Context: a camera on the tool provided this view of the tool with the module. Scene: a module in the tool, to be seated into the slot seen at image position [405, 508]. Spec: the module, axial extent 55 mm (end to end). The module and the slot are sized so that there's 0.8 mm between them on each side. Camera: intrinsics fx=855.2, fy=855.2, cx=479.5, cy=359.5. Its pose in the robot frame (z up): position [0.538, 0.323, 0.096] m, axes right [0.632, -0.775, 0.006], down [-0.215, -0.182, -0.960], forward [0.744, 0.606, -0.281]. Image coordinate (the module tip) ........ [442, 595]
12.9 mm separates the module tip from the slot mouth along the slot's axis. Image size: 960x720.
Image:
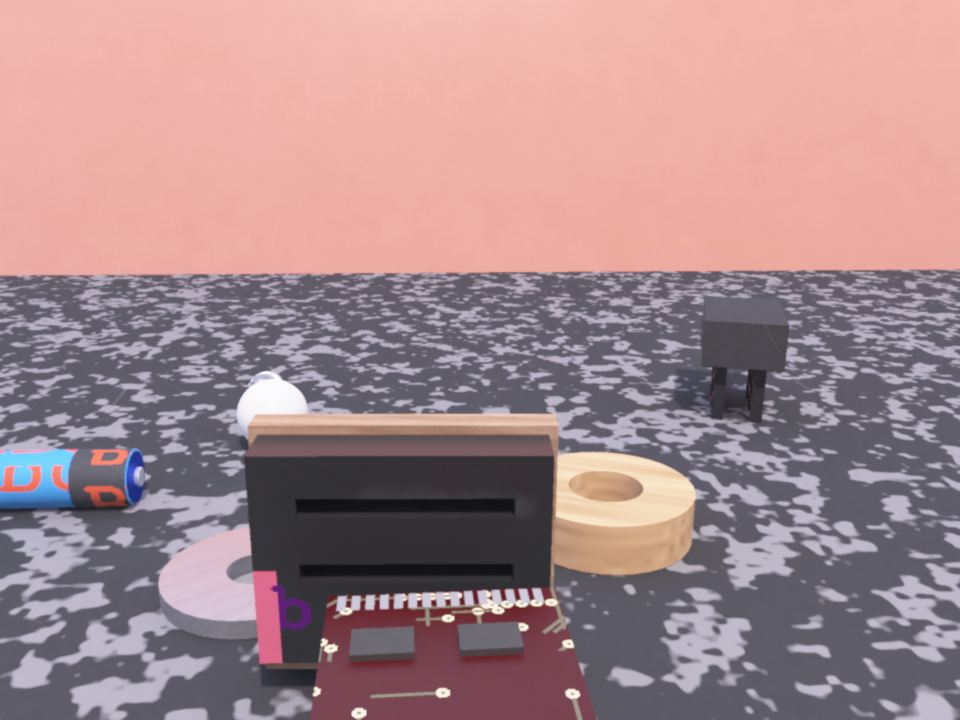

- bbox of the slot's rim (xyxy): [295, 498, 515, 518]
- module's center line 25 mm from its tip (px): [452, 712]
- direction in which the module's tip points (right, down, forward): [-0.09, -0.28, 0.95]
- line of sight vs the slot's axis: 26 deg
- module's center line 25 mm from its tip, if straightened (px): [437, 712]
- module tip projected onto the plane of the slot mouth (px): [444, 551]

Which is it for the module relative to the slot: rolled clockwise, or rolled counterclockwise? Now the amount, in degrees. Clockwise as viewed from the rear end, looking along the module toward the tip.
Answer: 0 deg

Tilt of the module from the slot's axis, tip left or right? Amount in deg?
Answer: left, 4 deg

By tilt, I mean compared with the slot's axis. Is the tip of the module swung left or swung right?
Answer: It's swung left.

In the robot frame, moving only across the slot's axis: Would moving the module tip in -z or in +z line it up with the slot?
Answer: +z

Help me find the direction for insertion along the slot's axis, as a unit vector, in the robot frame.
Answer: [0.76, 0.65, 0.00]

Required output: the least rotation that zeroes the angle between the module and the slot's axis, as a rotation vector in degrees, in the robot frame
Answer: [0, 0, -4]

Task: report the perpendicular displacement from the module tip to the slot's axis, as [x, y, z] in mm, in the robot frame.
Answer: [-3.9, 4.7, 7.6]

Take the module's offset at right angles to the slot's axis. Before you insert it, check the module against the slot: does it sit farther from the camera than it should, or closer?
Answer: Farther
